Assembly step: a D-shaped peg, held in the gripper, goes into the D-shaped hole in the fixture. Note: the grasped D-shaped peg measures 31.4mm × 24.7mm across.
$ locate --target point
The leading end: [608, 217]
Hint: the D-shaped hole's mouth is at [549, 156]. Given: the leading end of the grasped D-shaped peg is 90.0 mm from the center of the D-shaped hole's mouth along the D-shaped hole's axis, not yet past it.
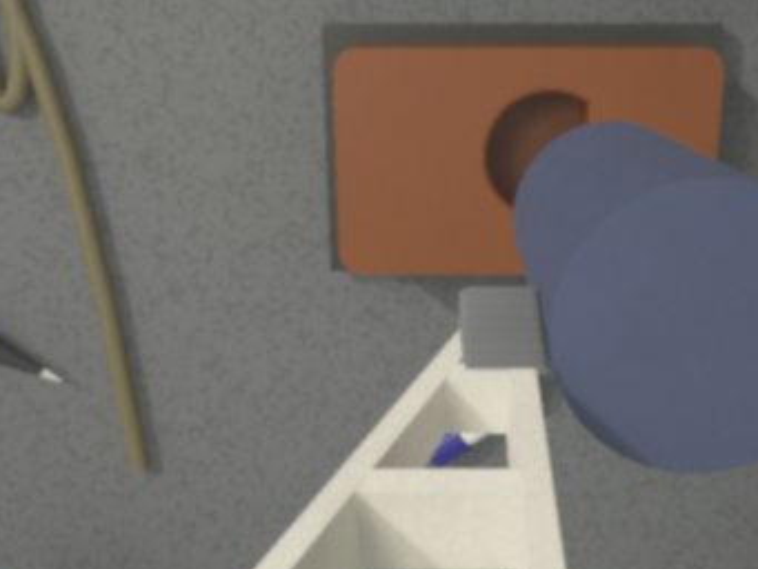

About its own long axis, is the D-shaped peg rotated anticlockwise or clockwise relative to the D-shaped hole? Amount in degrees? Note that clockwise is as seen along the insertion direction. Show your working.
Across its leading end, its midline runs from [533, 217] to [683, 217]
Matched to the D-shaped hole, that would run from [533, 217] to [683, 217]
So it's rolled about 0°
Final answer: 0°
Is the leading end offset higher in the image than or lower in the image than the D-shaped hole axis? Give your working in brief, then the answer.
Leading end at [608, 217], D-shaped hole at [549, 156]
Gap along the axis ≈ 90.0 mm
Pushed straight in, it lands at [551, 143]
Its miss has a component of 14.0 px toward the top of the picture
Scale that way ≈ 3.93 px/mm
Offset = 14.0 / 3.93 = 3.6 mm
Final answer: higher
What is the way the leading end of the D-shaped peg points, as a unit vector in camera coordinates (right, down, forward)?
[0.01, -0.28, 0.96]
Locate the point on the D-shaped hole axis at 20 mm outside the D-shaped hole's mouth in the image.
[558, 169]
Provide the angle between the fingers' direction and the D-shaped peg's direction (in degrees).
19°
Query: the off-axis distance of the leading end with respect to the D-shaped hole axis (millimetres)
3.6 mm
